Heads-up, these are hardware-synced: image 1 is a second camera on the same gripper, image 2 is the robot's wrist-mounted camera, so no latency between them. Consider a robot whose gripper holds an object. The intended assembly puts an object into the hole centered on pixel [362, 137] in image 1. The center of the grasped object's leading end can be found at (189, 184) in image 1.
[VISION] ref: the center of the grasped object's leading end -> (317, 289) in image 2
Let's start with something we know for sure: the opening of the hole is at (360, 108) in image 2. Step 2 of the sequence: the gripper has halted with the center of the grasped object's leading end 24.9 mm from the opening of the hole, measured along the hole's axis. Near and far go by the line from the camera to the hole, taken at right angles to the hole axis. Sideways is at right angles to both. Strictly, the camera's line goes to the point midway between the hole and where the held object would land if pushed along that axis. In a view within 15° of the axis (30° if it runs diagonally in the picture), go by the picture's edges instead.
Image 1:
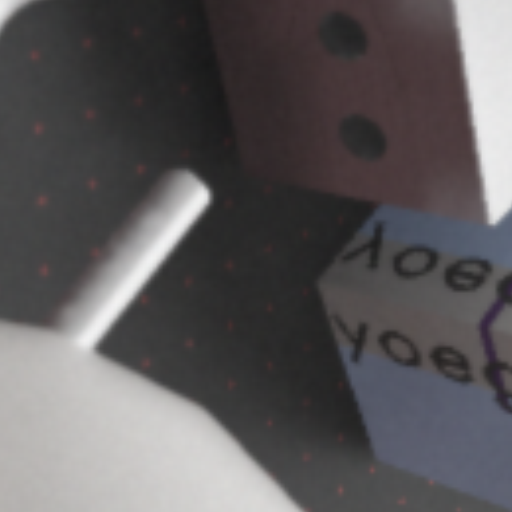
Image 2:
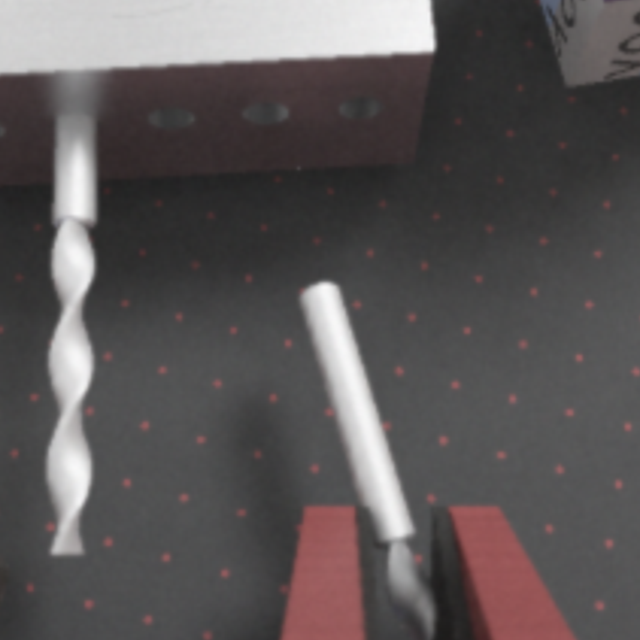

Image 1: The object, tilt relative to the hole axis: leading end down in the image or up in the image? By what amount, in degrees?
Up, 9.5 degrees

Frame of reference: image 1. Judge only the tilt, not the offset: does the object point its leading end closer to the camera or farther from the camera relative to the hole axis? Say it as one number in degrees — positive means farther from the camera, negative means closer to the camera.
-8.6

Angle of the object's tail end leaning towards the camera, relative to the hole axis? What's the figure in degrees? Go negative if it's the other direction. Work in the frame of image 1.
-8.6

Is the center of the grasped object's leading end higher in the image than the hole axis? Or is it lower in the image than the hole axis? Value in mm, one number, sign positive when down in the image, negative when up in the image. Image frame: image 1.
-8

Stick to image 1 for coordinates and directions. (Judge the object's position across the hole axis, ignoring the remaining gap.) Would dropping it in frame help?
Yes
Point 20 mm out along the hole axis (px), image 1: (261, 227)
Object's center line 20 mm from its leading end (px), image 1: (79, 318)
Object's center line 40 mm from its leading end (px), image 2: (407, 586)
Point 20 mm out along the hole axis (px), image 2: (371, 241)
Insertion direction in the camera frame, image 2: [-0.06, -0.94, 0.33]
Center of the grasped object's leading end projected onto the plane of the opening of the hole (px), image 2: (307, 125)
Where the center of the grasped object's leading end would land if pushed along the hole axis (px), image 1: (319, 76)

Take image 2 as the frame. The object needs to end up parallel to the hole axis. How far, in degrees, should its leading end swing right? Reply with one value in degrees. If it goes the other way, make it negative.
12.8

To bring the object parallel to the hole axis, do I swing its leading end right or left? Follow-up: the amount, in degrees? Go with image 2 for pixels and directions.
Right, 12.8 degrees

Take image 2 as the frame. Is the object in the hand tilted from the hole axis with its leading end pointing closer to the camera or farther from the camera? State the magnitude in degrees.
Closer, 0.7 degrees
